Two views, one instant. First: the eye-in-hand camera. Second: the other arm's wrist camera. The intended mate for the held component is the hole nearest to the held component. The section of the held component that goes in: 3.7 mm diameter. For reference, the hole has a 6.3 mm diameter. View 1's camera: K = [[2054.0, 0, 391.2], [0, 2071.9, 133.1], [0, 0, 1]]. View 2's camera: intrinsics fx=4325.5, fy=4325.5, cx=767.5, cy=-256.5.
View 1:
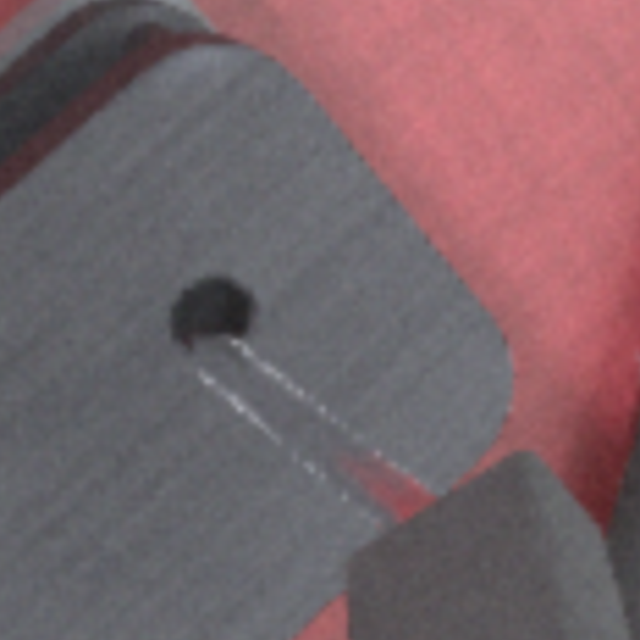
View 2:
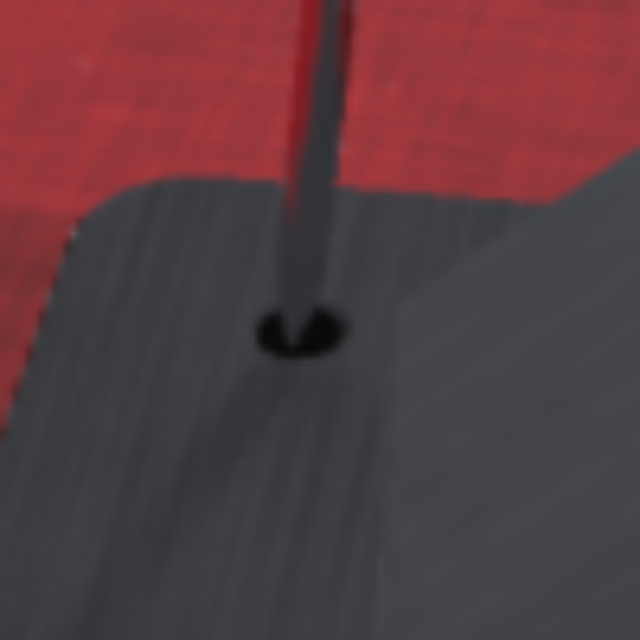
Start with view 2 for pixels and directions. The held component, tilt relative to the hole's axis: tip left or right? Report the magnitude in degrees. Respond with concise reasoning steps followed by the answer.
Tip at [292, 344]
20 mm back along its center line: [318, 108]
If it were straight, that would be at [288, 116]
The difference has a component of 29.8 px right
At about 14.6 px/mm, that's 29.8 / 14.6 = 2.0 mm
Its back end leans asin(2.0 / 20) = 6° that way, so its tip points left
=> left, 6°
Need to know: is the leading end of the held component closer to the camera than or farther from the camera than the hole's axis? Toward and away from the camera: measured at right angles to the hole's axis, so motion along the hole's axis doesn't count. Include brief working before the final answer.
View 2: tip at [292, 344], hole at [299, 327]
View 1: tip at [193, 338], hole at [214, 320]
Let g be the gap along the axis, d the offset away from view 2's camera, and s the offset to the right in view 2
s ≈ -0.5 mm
In view 2 it looks -1.2 mm out along the axis: 0.78 g + 0.63 d = -1.2
In view 1 it looks -2.2 mm across the axis (right is positive): 0.99 d + 0.14 s = -2.2
Solving: g = 0.2 mm, d = -2.2 mm
=> closer
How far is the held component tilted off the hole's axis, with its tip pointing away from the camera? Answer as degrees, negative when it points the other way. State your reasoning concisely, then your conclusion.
Tip at [292, 344]
20 mm back along its center line: [318, 108]
If it were straight, that would be at [288, 116]
The difference has a component of 9.1 px farther from the camera
At about 8.61 px/mm, that's 9.1 / 8.61 = 1.1 mm
Its back end leans asin(1.1 / 20) = 3° that way, so its tip points closer to the camera
=> -3
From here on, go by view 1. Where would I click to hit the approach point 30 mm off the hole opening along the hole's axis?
[333, 443]
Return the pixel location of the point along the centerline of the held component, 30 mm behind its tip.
[356, 470]
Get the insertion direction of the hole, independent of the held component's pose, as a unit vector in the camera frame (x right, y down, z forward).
[-0.34, -0.18, 0.92]
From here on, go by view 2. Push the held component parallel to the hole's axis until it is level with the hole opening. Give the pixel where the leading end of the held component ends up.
[292, 346]
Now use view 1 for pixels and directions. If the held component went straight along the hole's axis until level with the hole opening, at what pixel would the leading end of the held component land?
[193, 338]
